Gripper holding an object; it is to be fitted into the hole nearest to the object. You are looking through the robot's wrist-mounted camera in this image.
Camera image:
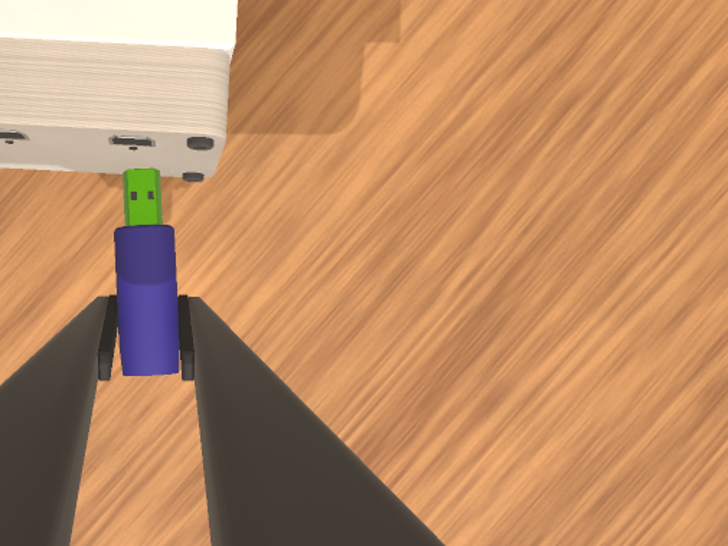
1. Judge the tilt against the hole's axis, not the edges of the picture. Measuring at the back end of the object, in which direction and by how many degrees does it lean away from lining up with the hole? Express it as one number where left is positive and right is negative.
-6°

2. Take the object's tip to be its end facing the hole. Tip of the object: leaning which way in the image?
Left

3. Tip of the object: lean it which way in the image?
Right

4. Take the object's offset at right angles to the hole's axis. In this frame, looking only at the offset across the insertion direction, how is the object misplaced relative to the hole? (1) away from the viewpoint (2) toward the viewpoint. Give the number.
2

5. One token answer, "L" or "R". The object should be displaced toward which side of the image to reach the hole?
L

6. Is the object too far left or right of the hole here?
right

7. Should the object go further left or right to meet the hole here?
left
